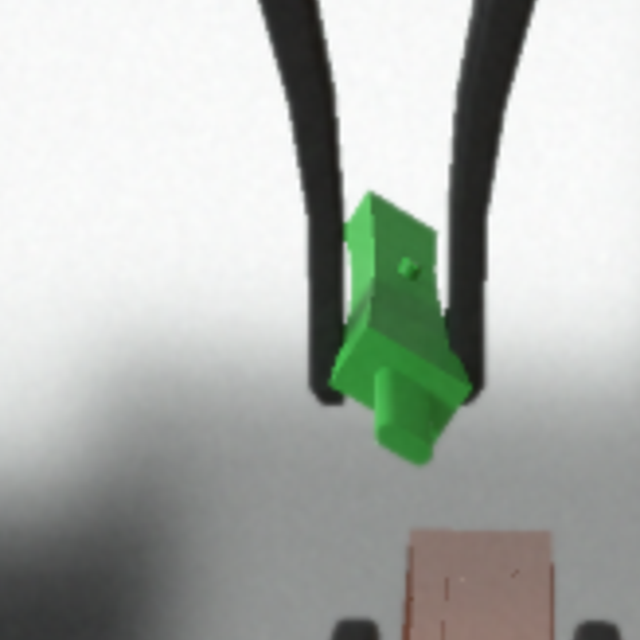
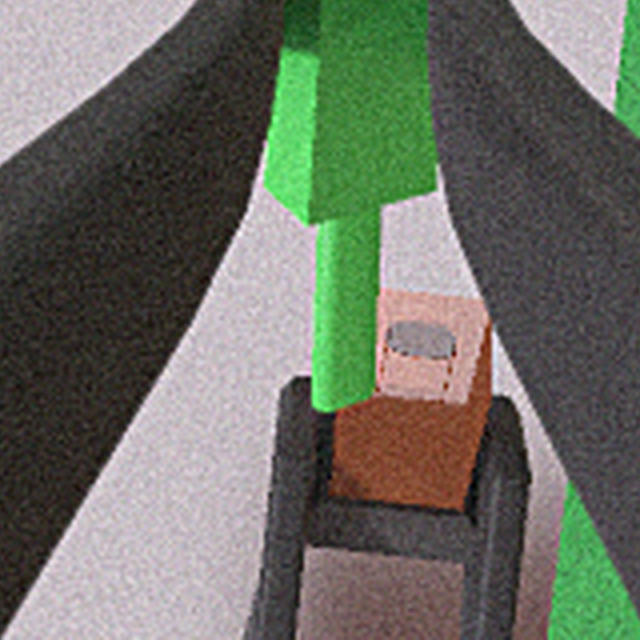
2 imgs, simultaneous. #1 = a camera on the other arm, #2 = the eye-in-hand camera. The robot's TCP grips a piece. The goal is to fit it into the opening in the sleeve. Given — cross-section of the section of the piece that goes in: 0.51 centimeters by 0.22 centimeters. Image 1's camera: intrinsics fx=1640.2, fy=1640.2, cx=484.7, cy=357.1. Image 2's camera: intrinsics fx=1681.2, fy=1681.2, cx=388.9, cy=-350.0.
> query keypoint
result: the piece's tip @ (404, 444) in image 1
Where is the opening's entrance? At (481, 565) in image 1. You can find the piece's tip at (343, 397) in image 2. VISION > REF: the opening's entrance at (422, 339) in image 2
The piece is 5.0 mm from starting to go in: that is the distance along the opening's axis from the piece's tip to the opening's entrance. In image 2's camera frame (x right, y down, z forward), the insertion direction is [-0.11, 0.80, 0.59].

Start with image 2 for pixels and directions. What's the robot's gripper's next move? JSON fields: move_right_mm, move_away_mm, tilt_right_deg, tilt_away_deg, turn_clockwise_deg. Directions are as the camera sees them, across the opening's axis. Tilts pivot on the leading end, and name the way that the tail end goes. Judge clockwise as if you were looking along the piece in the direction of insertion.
{"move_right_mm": 5.0, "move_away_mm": 9.1, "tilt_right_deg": 8, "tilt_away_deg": -26, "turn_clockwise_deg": 33}

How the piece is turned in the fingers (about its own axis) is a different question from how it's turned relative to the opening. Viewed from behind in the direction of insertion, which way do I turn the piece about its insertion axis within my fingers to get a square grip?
Clockwise

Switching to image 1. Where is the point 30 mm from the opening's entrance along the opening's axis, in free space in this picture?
(487, 321)

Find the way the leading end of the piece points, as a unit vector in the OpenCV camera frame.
[0.07, 0.26, -0.96]

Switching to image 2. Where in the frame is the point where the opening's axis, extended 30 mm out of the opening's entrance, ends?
(475, 93)

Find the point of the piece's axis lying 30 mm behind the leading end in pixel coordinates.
(358, 7)

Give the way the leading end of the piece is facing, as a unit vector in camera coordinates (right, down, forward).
[-0.04, 0.98, 0.17]

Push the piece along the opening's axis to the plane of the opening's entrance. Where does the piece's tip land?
(336, 433)

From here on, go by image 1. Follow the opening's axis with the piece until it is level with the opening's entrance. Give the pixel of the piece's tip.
(400, 490)

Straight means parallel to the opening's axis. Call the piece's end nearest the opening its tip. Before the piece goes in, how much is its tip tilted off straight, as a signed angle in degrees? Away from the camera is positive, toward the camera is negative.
-26°

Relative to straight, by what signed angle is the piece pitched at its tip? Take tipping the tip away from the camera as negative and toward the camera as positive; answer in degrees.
+26°
